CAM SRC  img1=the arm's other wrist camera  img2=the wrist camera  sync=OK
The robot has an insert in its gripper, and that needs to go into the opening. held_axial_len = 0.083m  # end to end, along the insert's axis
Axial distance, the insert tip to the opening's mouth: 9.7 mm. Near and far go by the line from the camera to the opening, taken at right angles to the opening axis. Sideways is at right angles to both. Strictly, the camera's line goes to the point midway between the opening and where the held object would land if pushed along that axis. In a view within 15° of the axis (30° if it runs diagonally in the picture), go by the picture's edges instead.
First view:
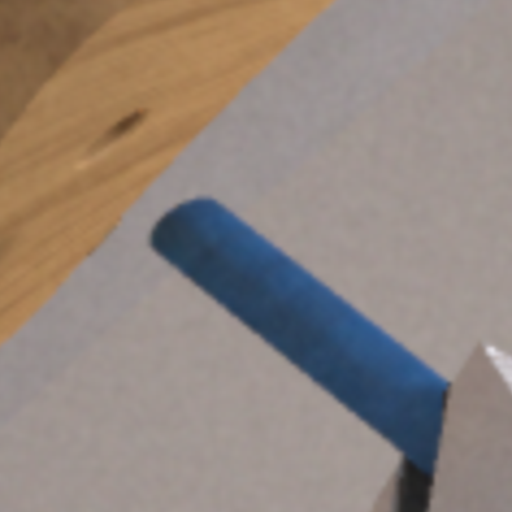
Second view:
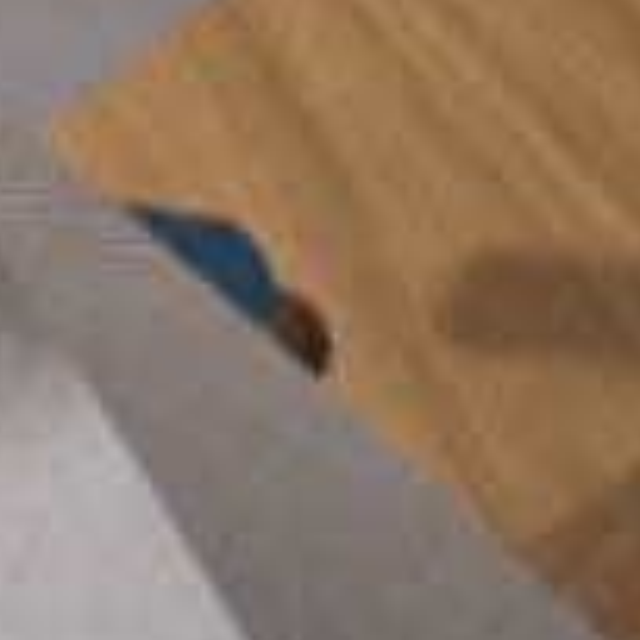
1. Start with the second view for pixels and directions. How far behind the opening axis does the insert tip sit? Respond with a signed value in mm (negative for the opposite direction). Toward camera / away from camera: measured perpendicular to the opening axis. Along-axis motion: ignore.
-0.1
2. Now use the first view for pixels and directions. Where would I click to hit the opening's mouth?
(113, 138)
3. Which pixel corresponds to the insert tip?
(181, 222)
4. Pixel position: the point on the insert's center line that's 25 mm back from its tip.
(400, 396)
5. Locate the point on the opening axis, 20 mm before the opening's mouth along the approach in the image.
(266, 302)
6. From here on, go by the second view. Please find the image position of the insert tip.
(236, 271)
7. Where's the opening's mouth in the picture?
(287, 336)
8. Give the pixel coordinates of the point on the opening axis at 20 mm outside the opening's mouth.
(154, 205)
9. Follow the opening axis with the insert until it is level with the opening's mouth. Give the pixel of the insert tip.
(295, 330)
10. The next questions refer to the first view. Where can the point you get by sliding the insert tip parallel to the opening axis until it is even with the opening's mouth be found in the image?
(108, 143)
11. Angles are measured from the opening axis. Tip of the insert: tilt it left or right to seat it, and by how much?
Right by 8°
